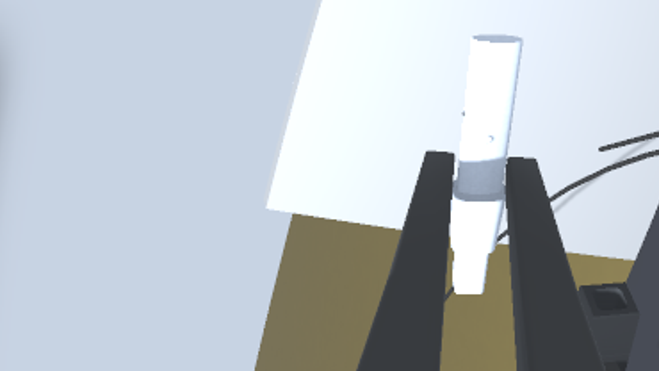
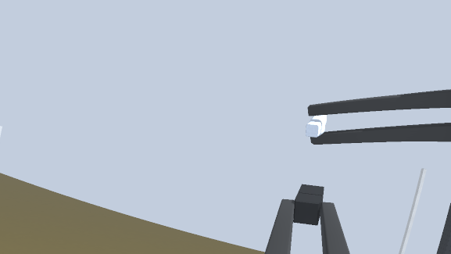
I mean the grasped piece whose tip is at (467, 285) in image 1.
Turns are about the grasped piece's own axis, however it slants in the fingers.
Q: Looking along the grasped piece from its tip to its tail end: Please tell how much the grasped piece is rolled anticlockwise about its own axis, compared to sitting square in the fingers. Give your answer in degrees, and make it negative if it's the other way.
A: -10
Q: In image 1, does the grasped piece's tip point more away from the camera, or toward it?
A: Away
